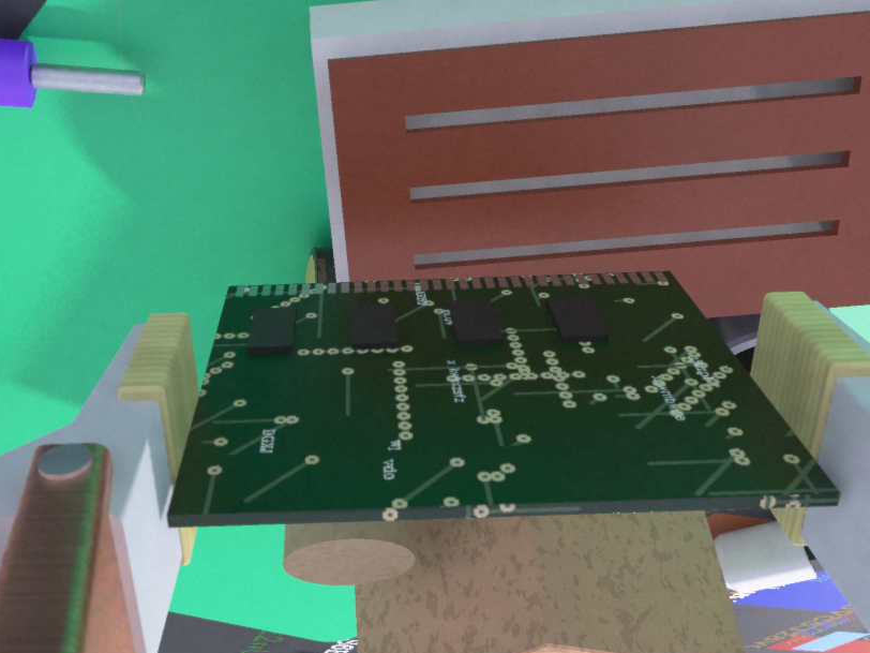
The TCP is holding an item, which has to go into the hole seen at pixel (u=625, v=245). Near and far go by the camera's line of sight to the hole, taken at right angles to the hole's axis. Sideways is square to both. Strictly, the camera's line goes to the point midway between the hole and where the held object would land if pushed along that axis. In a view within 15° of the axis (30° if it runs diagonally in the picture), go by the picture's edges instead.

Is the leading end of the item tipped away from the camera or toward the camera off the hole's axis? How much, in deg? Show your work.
If it were straight, the item would be seen about 26° from end-on
It's seen about 26° from end-on
Its tail end leans 26 - 26 = 0°
Answer: 0°
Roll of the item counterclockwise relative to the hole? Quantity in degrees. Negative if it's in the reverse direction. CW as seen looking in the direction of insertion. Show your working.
Across its leading end, its midline runs from (237, 289) to (660, 275)
Matched to the hole, that would run from (239, 299) to (661, 265)
So it's rolled about 3° clockwise
Answer: -3
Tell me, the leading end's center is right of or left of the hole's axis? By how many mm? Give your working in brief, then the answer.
Leading end at (448, 282), hole at (625, 245)
Gap along the axis ≈ 9.8 mm
Pushed straight in, it lands at (442, 257)
Its miss has a component of 170.3 px left
Scale that way ≈ 6.21 px/mm
Offset = 170.3 / 6.21 = 27.4 mm
Answer: 27.4 mm left
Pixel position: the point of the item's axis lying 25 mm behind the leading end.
(468, 365)
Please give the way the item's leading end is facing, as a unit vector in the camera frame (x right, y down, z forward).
[-0.01, -0.43, 0.90]
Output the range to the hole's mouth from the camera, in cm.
15.4 cm
